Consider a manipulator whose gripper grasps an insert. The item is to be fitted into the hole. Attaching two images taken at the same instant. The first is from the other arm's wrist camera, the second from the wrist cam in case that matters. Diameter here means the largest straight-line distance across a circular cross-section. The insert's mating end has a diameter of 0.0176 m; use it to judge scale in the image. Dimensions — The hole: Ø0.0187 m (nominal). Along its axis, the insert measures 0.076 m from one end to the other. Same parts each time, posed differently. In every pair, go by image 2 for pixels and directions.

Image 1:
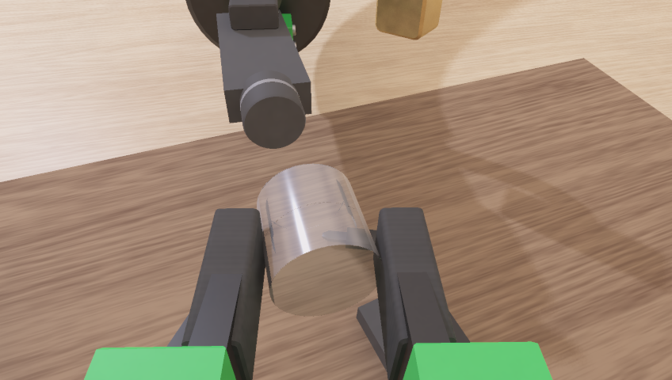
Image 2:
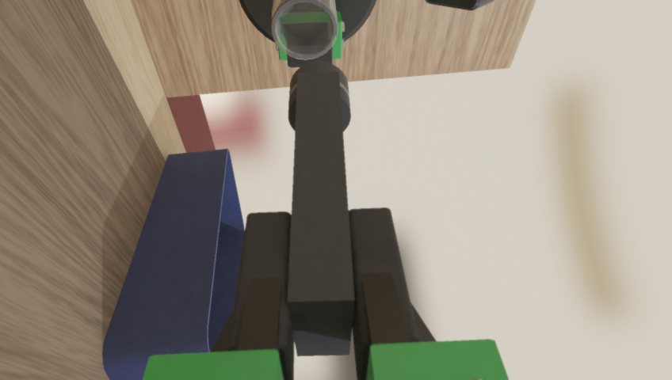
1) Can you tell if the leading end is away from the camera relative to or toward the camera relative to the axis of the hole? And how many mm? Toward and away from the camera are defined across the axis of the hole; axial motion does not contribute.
away, 3 mm
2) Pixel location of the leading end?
(319, 85)
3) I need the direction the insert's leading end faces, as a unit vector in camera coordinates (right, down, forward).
[-0.03, -0.76, 0.65]

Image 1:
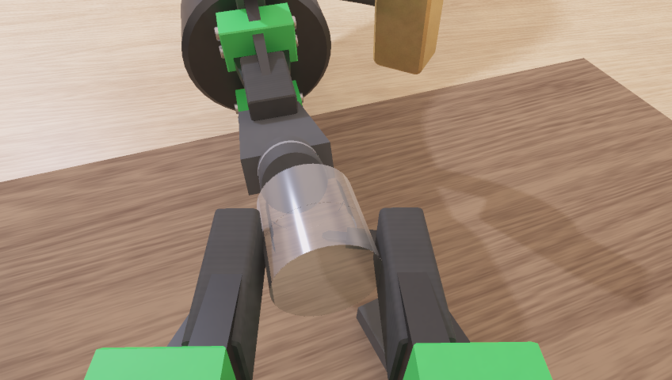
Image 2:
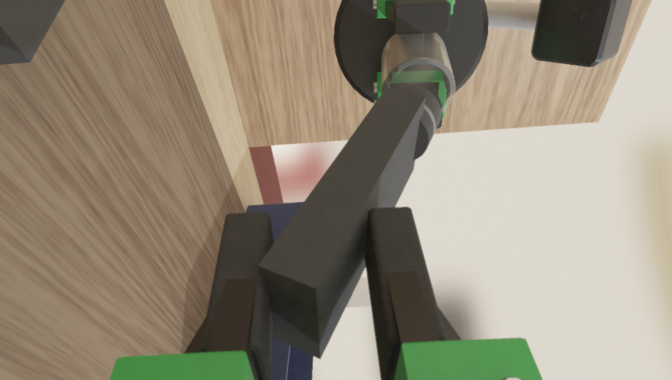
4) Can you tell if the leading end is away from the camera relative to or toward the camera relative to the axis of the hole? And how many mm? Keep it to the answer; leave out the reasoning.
away, 1 mm
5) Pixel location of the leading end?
(413, 110)
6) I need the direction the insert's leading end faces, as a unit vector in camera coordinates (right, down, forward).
[0.42, -0.63, 0.66]
